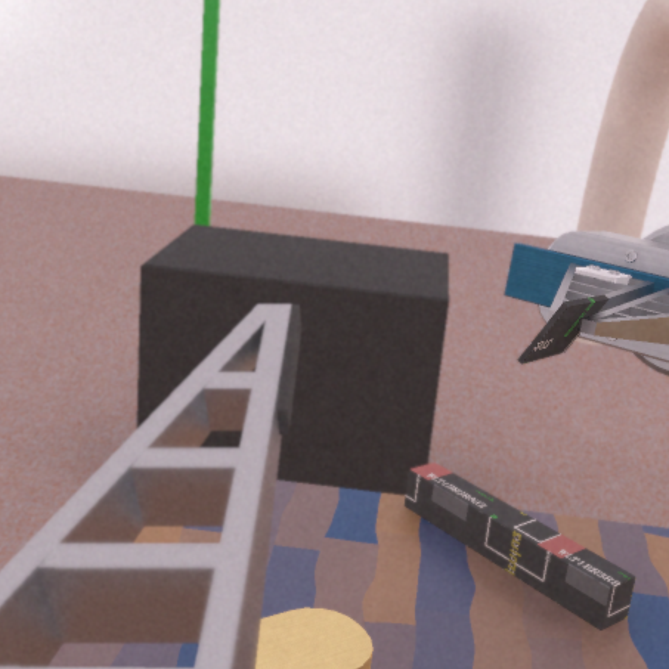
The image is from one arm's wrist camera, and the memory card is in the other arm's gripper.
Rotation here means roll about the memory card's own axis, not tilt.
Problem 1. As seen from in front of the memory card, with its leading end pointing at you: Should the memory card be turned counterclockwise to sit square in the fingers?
Yes
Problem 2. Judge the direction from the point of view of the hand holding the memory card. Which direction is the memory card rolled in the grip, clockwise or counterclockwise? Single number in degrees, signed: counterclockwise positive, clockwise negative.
27.7
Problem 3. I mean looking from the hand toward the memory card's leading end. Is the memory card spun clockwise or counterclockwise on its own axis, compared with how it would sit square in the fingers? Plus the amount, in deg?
27.7° counterclockwise
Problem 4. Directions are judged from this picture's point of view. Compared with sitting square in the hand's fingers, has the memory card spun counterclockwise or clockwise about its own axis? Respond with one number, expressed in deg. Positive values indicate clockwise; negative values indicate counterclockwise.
27.7
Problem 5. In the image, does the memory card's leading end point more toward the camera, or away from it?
Toward
